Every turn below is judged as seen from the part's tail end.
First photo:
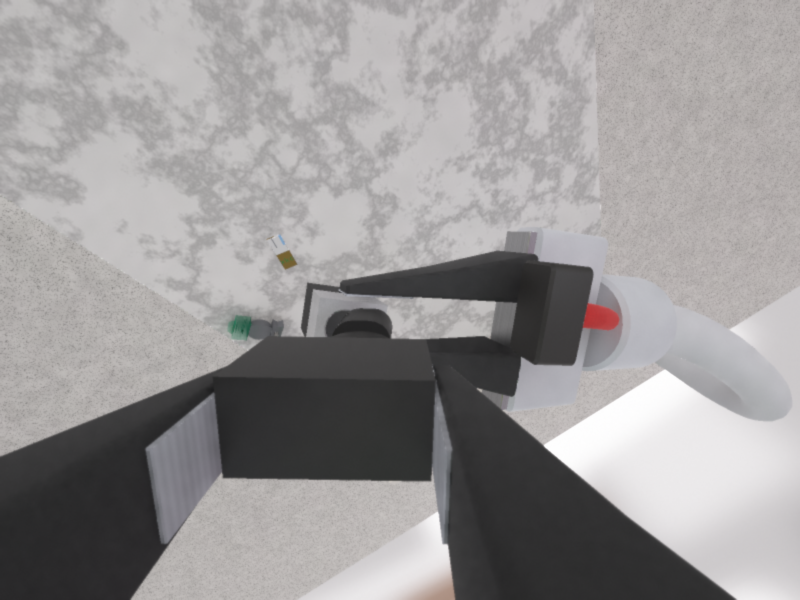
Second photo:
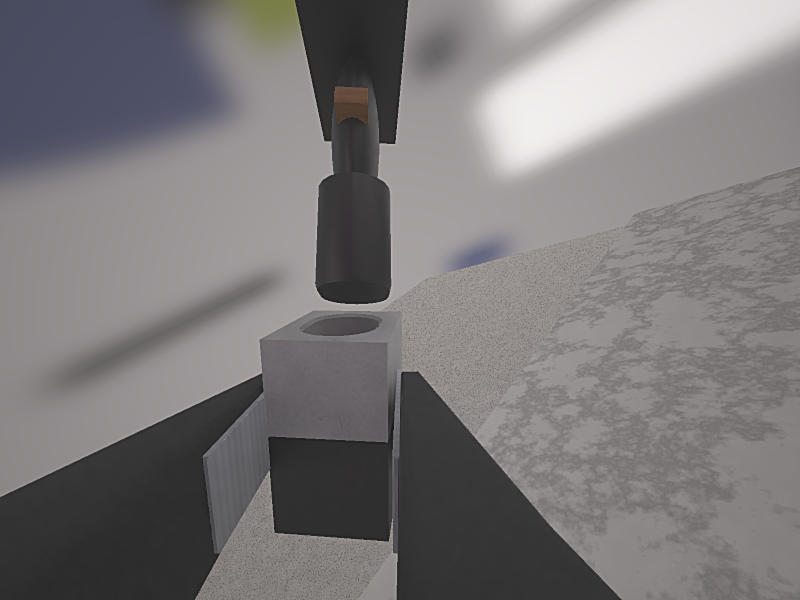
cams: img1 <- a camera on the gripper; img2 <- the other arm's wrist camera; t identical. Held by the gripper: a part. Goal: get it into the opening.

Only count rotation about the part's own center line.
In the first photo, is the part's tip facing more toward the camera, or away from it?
away

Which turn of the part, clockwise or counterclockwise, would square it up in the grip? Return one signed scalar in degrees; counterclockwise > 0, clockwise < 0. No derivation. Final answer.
1
